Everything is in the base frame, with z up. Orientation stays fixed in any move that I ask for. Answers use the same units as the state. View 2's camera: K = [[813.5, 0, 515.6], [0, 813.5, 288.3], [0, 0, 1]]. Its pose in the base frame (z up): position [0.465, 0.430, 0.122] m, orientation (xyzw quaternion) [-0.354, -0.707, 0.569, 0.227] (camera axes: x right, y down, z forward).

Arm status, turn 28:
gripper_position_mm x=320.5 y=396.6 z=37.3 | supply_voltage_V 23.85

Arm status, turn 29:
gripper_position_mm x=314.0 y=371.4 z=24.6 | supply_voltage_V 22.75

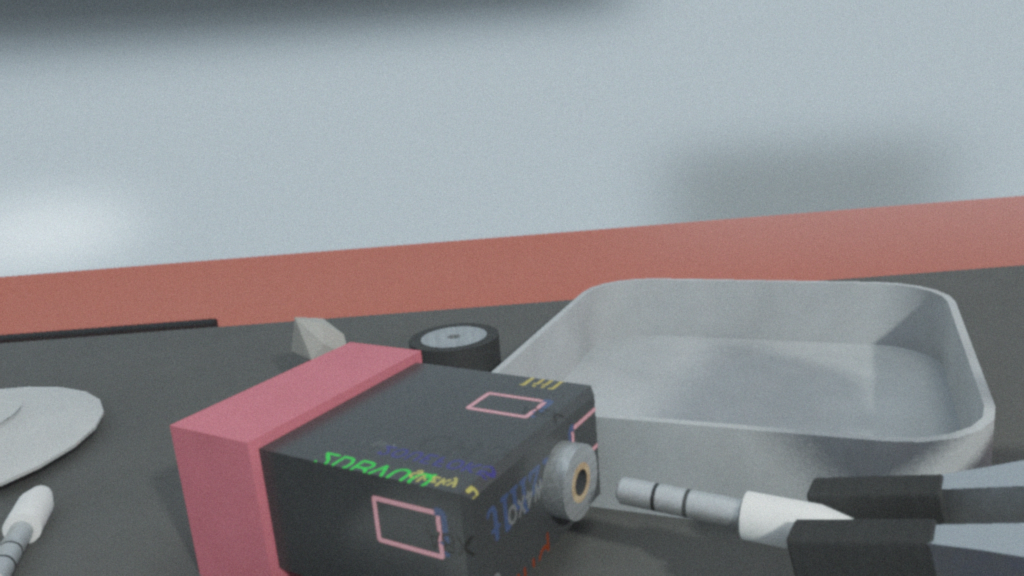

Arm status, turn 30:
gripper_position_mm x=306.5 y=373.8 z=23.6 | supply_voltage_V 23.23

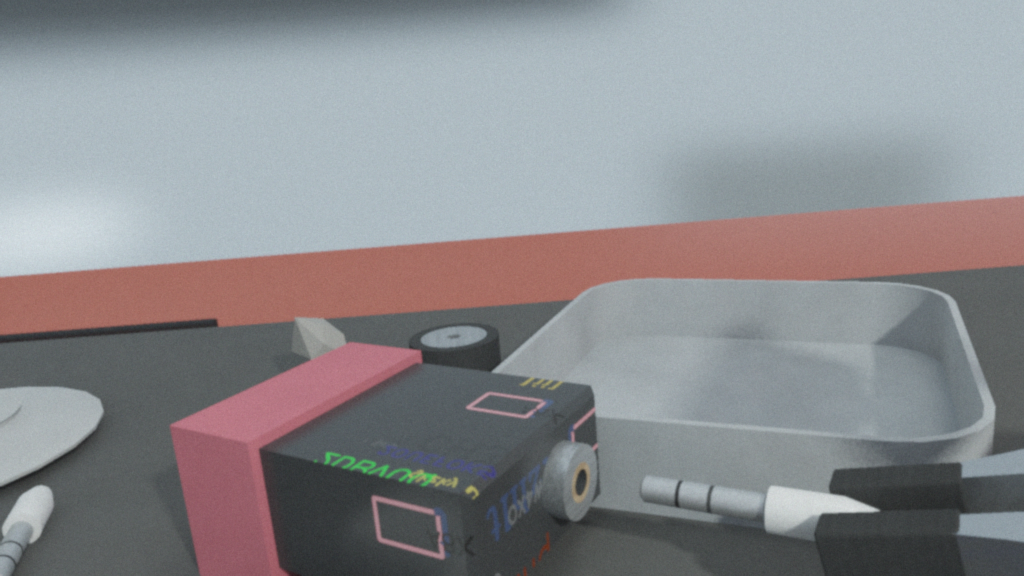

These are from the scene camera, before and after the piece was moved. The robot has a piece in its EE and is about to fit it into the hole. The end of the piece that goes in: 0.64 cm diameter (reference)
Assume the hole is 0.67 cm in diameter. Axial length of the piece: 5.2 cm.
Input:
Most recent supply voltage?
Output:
23.23 V
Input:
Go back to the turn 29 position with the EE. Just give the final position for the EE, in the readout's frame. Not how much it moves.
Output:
x=314.0 y=371.4 z=24.6
